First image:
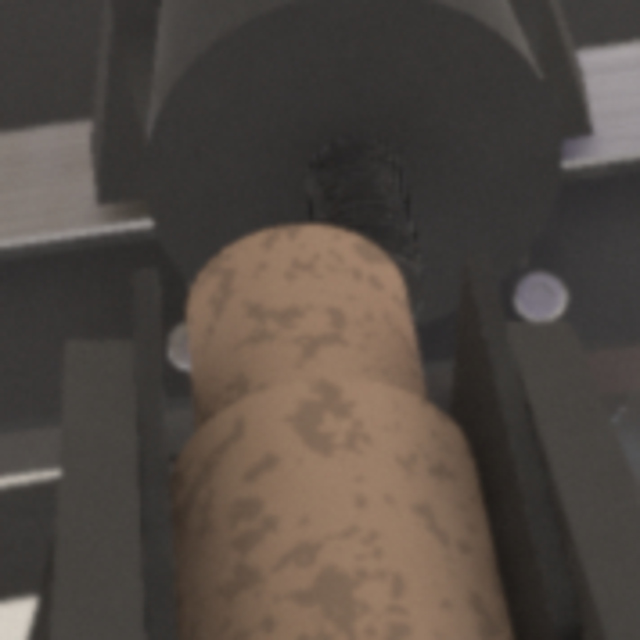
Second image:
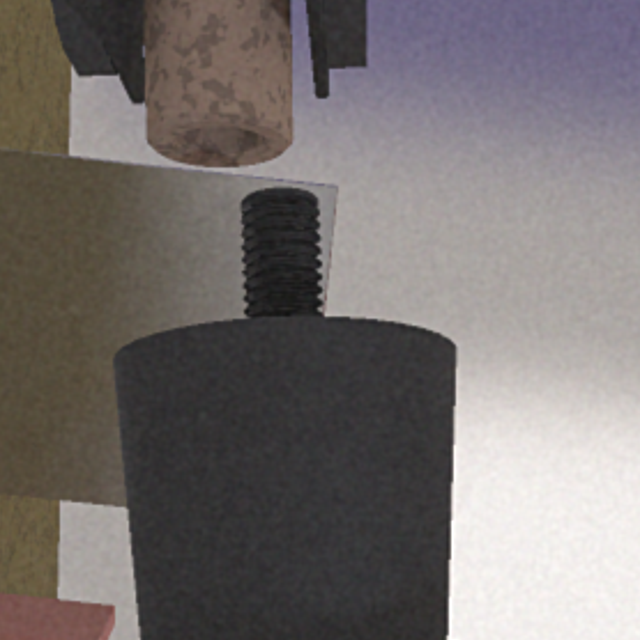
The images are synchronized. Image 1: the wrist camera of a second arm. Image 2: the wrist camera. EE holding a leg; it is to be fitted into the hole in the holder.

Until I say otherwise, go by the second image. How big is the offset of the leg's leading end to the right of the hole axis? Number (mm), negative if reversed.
4
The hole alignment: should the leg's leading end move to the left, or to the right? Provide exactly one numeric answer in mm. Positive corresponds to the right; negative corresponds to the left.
-4
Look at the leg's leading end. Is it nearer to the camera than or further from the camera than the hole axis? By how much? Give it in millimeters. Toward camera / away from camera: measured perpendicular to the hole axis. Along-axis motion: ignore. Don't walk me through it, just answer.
Nearer, 5 mm
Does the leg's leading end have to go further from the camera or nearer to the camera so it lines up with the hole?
Further
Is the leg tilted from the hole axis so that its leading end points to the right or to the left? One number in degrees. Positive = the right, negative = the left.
-1
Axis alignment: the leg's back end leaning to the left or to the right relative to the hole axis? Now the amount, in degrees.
Right, 1°
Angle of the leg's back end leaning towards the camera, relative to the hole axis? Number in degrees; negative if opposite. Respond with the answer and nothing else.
2
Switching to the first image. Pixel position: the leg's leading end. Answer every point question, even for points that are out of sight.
[373, 295]
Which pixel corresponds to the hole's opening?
[296, 306]
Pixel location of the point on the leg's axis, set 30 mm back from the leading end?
[330, 23]
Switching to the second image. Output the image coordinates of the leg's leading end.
[279, 200]
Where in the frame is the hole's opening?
[220, 145]
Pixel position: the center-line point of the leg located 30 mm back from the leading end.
[293, 607]
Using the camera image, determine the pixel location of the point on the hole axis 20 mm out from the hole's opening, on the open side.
[224, 406]
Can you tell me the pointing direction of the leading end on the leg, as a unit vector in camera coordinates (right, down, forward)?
[-0.03, -1.00, 0.00]
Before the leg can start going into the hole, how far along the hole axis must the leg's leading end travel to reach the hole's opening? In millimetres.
6 mm
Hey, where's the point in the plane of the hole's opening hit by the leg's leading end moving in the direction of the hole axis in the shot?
[278, 122]
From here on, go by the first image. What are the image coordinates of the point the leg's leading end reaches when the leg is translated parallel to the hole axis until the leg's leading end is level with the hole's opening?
[385, 363]
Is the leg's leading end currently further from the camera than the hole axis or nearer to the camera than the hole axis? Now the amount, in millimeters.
Further, 5 mm
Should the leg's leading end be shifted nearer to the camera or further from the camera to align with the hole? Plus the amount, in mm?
Nearer, 5 mm
